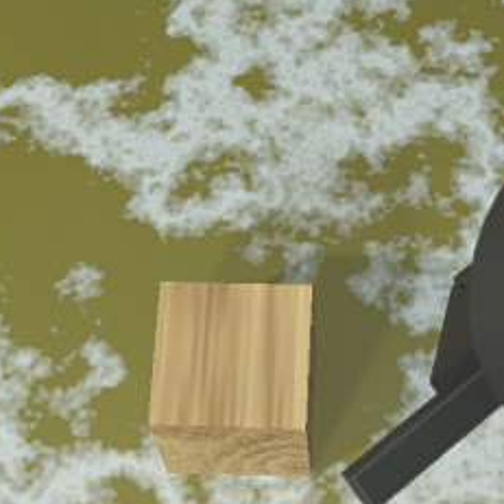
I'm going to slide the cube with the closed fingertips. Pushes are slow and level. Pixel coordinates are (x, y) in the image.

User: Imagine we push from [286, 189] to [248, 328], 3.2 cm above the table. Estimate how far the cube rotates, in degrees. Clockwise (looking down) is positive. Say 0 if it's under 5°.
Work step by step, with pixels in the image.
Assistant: In the image, it goes mostly down.
The center of mass is at [237, 381]. Projected to the push's height, it's at [234, 369].
The push's line passes through the center of mass.
Pushing down, through the center of mass, slides it with almost no turn.
Answer: 0
